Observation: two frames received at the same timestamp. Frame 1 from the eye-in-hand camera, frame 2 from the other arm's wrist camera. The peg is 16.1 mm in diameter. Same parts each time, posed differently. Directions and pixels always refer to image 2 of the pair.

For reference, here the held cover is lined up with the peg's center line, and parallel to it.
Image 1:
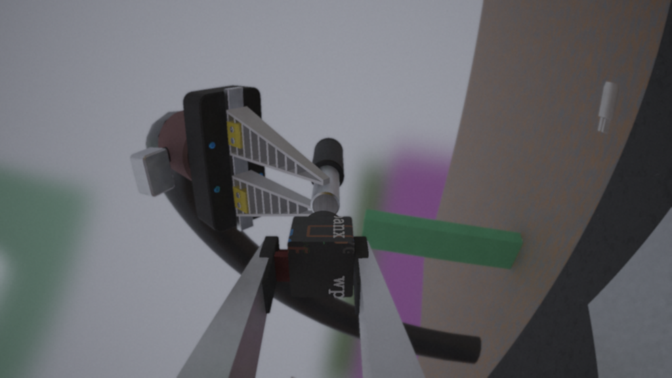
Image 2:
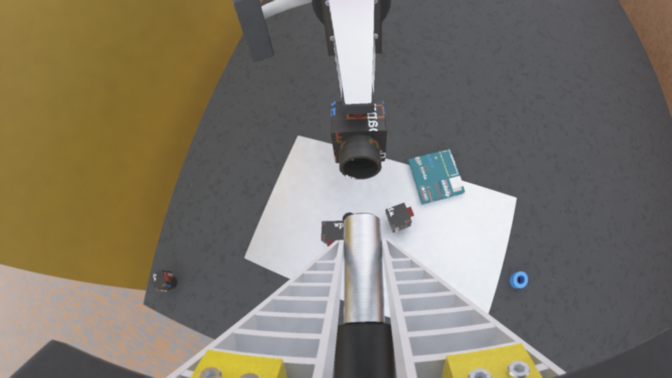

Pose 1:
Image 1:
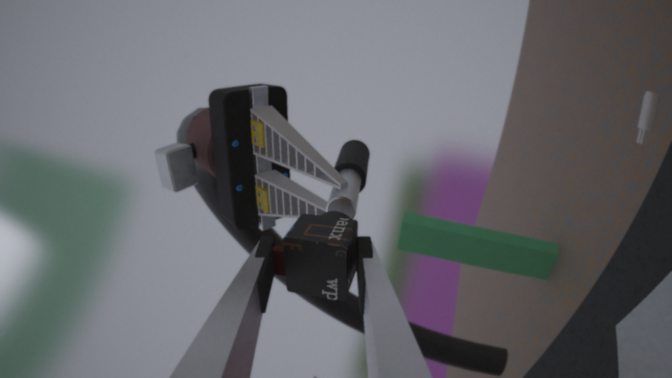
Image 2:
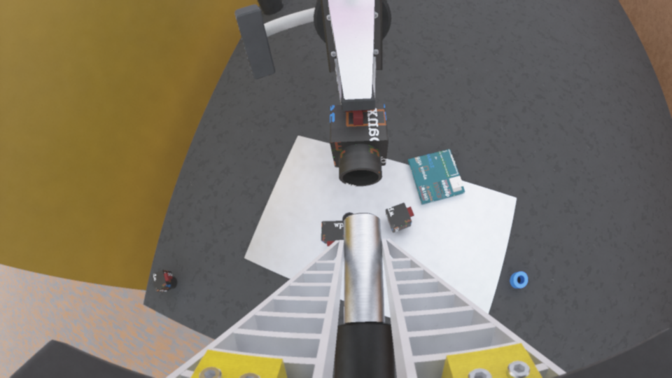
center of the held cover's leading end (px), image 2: (360, 178)
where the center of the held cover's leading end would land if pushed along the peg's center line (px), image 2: (362, 219)
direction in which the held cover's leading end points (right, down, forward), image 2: [0.00, 0.92, -0.39]

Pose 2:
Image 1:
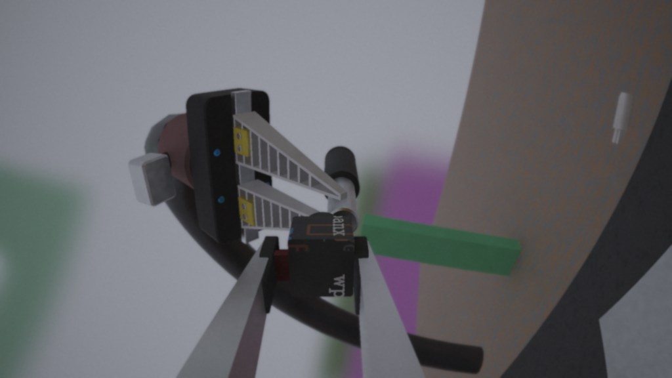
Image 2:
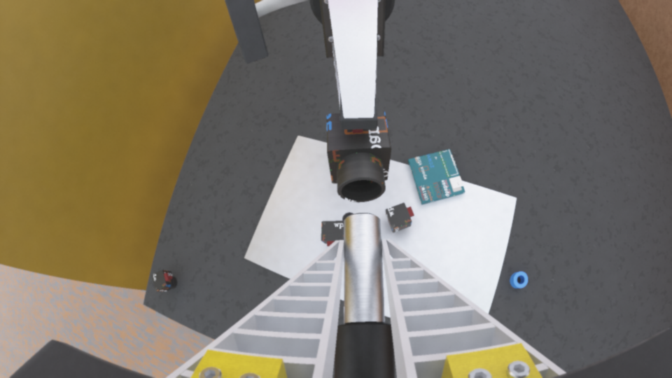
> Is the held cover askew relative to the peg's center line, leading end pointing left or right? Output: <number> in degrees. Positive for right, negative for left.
2
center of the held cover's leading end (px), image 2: (361, 191)
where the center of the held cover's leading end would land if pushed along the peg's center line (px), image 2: (362, 209)
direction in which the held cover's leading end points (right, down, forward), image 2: [0.03, 0.85, -0.52]

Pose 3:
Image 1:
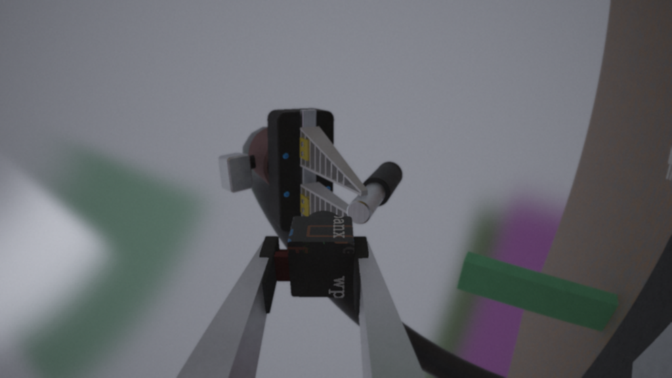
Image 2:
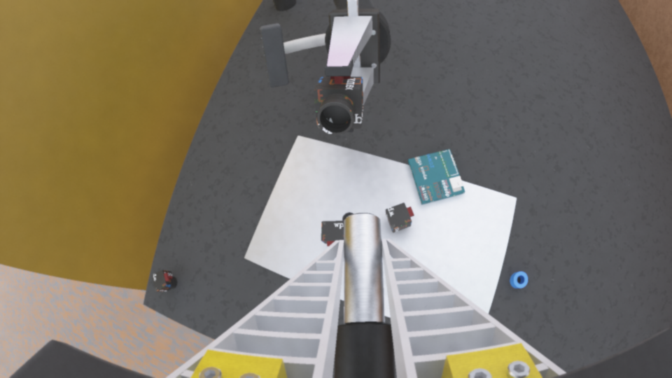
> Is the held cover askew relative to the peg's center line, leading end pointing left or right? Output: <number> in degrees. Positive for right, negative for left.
-6
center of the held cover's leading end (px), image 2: (335, 119)
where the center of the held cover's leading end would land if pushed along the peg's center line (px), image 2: (333, 219)
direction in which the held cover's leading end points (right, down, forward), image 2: [-0.13, 0.65, -0.75]

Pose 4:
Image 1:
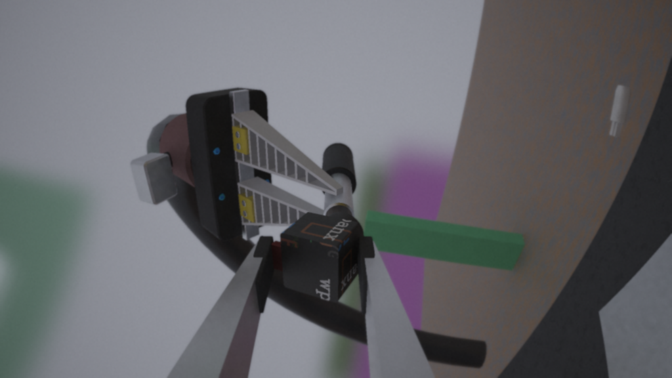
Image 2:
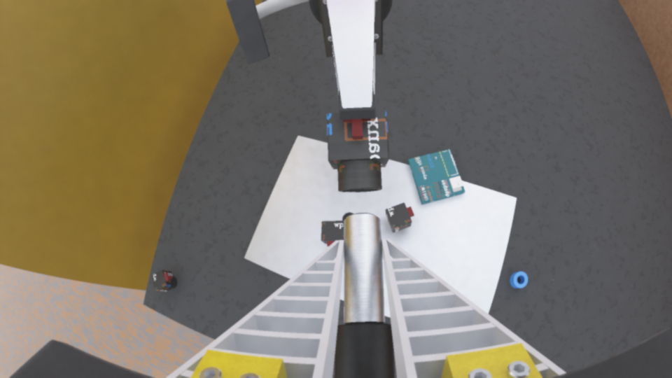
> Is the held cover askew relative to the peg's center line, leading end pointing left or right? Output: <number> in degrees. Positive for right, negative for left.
0
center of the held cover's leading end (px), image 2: (360, 190)
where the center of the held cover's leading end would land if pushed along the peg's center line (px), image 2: (361, 221)
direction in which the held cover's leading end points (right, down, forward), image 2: [0.03, 0.99, -0.10]
